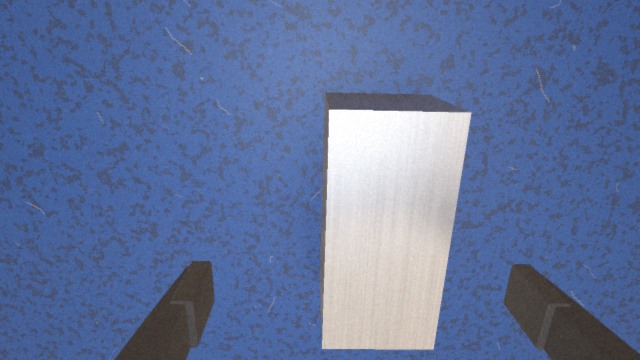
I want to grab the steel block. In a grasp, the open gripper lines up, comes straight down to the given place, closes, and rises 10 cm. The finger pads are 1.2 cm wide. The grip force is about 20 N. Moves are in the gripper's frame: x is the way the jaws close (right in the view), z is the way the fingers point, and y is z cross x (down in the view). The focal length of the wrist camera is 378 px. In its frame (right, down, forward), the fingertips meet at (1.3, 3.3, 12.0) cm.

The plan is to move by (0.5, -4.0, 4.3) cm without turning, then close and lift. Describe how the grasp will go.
It swings in the fingers, since they grip too far from its center of mass.
